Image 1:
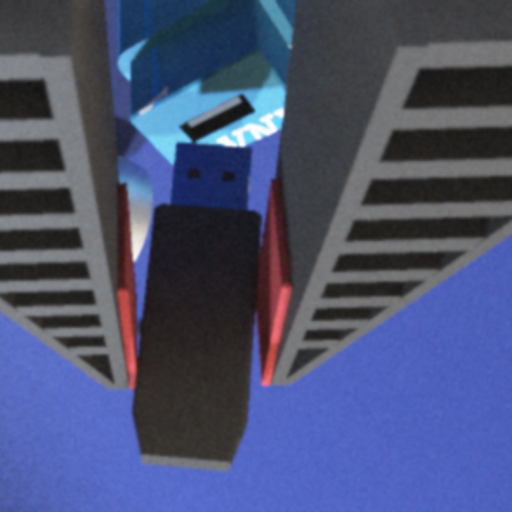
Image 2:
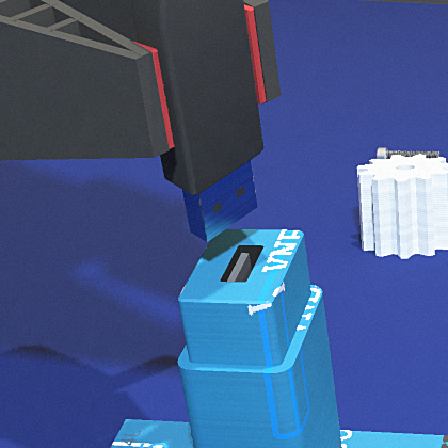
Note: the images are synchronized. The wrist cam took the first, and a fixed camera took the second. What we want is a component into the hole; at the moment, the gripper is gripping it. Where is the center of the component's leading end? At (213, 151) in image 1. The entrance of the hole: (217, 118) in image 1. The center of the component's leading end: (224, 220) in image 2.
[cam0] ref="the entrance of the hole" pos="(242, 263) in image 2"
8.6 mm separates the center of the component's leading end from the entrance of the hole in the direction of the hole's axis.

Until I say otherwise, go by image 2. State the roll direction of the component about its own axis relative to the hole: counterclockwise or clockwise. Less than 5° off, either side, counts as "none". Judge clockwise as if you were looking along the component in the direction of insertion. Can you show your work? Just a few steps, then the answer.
Across its tip, its midline runs from (198, 237) to (249, 202)
Matched to the hole, that would run from (215, 243) to (232, 197)
So it's rolled about 33° clockwise
Final answer: clockwise
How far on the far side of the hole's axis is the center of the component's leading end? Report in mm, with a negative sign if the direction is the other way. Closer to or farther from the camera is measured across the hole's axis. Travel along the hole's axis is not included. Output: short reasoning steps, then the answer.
Image 2: tip at (224, 220), hole at (242, 263)
Image 1: tip at (213, 151), hole at (217, 118)
Let g be the gap along the axis, d the offset away from image 2's camera, and s the offset to the right in image 2
s ≈ -1.9 mm
In image 2 it looks 7.8 mm out along the axis: 0.87 g + 0.5 d = 7.8
In image 1 it looks 4.8 mm out along the axis: 0.71 g - 0.52 d + 0.47 s = 4.8
Solving: g = 8.5 mm, d = 0.7 mm
Final answer: 0.7
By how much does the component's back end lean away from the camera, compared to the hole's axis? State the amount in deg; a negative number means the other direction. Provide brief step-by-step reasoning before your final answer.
If it were straight, the component would be seen about 62° from end-on
It's seen about 50° from end-on
Its back end leans 62 - 50 = 12° closer to the camera, so its tip points farther from the camera
Final answer: -12
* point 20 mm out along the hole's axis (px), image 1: (223, 216)
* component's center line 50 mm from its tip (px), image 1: (186, 458)
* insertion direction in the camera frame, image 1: [-0.03, -0.91, 0.42]
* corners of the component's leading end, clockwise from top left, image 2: (189, 232), (240, 197), (258, 207), (207, 243)
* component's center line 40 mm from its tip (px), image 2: (190, 21)
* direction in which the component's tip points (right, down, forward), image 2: [0.08, 0.74, 0.66]
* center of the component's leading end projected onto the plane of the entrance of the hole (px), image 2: (231, 262)
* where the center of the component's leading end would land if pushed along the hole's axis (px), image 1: (211, 110)
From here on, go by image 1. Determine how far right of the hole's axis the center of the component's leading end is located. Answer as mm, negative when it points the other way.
-0.9
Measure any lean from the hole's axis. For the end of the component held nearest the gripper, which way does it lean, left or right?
left
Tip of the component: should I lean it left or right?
Left.
